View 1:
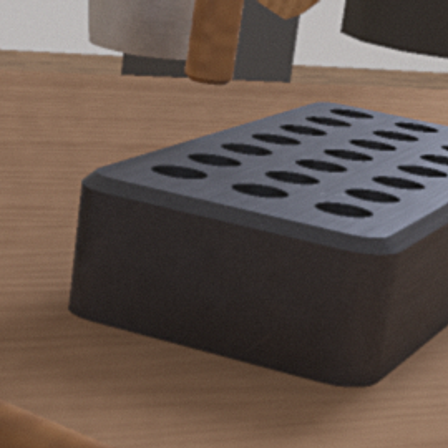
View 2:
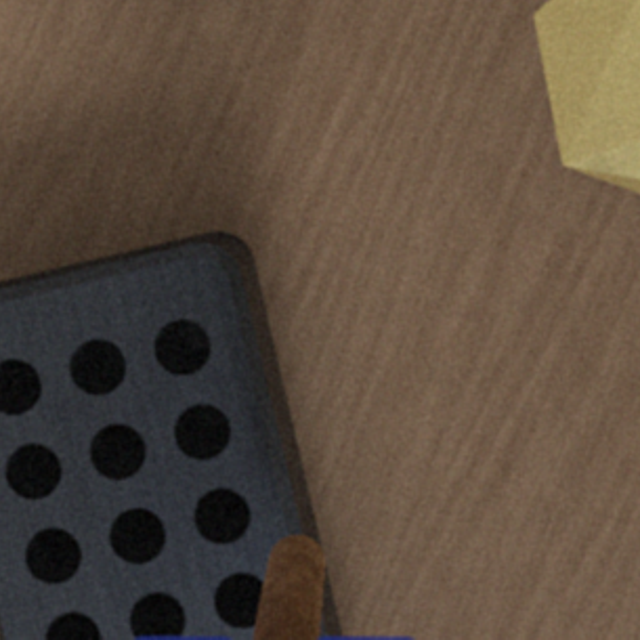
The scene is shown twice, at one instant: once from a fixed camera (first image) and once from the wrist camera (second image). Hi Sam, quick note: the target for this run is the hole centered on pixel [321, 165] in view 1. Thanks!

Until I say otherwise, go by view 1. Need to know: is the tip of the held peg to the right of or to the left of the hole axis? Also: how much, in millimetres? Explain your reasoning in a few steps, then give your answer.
Tip at x=207, y=81, hole at x=321, y=165
Gap along the axis ≈ 7.1 mm
Pushed straight in, it lands at x=201, y=131
Its miss has a component of 123.9 px to the left
Scale that way ≈ 7.24 px/mm
Offset = 123.9 / 7.24 = 17.1 mm
Answer: 17.1 mm left
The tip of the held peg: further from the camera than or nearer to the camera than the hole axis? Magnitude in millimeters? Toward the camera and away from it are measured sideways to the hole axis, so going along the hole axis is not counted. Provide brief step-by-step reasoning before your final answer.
View 1: tip at x=207, y=81, hole at x=321, y=165
View 2: tip at x=297, y=559, hole at x=137, y=536
Let g be the gap along the axis, d the offset away from view 1's camera, and s the offset to the right in view 1
s ≈ -17.1 mm
In view 1 it looks 9.1 mm out along the axis: 0.98 g + 0.2 d + 0.01 s = 9.1
In view 2 it looks 18.1 mm across the axis (right is positive): 0.89 d - 0.45 s = 18.1
Solving: g = 7.1 mm, d = 11.7 mm
Answer: 11.7 mm further
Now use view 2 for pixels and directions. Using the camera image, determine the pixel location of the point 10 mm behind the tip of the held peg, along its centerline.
x=291, y=597
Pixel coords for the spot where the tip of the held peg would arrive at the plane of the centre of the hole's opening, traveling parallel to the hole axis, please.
x=300, y=537
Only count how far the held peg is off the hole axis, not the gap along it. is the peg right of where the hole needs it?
yes
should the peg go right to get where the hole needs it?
no
